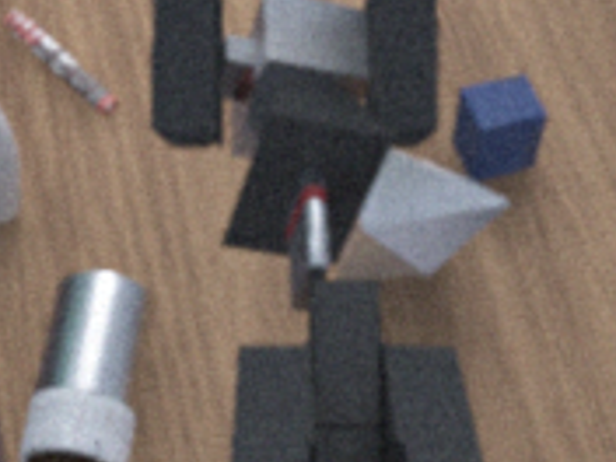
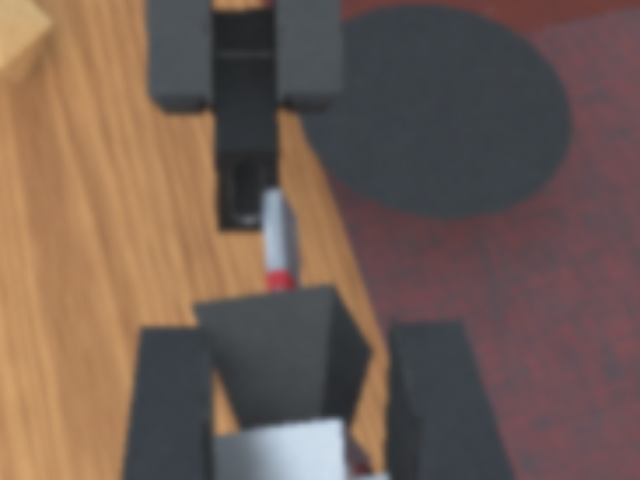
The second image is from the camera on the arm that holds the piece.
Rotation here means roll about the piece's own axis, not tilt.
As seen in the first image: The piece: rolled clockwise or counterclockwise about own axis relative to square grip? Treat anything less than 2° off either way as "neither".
Clockwise
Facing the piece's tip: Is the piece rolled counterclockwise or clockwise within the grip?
Clockwise
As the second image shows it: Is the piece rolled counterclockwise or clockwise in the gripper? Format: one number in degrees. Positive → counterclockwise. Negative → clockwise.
+16
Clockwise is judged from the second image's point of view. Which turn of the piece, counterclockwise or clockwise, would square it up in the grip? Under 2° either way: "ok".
Clockwise
